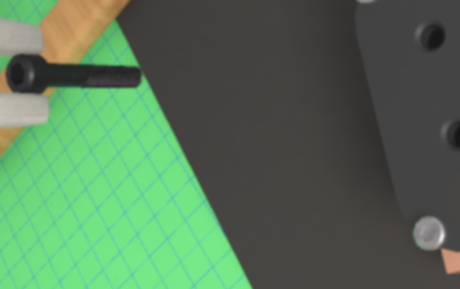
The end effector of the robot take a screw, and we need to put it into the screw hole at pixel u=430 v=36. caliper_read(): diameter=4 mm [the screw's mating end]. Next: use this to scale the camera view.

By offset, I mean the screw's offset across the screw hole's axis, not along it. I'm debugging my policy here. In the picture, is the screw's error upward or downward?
Downward
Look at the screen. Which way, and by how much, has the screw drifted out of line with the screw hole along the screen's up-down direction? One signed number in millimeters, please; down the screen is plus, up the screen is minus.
+25.9 mm
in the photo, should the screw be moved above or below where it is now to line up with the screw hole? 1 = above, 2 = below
1
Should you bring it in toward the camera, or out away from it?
In toward the camera
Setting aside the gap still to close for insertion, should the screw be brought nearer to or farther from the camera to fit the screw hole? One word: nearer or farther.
nearer
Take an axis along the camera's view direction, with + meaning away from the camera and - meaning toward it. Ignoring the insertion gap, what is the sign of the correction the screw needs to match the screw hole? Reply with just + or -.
-
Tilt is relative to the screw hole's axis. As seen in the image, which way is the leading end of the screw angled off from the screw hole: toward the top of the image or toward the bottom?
top
